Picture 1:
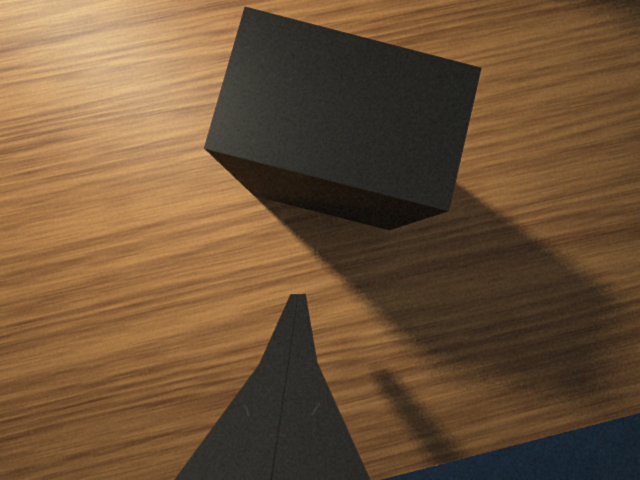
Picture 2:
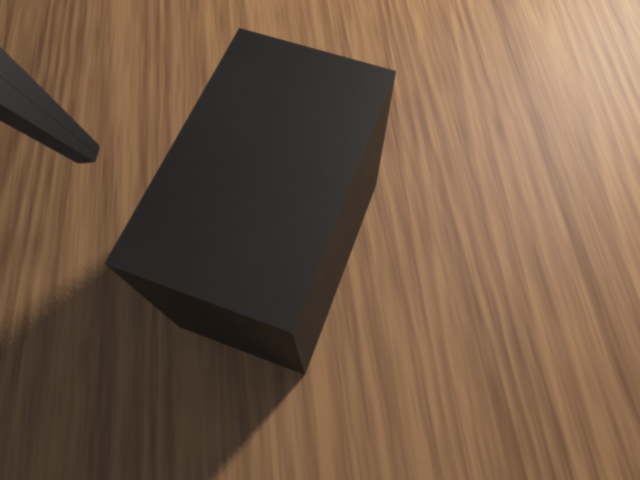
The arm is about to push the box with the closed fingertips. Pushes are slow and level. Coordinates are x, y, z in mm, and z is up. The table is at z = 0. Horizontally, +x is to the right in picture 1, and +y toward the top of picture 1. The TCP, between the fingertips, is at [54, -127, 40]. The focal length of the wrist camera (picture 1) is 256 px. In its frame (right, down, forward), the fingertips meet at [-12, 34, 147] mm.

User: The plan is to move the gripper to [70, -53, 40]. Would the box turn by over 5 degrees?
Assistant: No.

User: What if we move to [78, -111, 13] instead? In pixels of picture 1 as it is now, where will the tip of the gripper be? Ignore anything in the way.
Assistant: [336, 269]
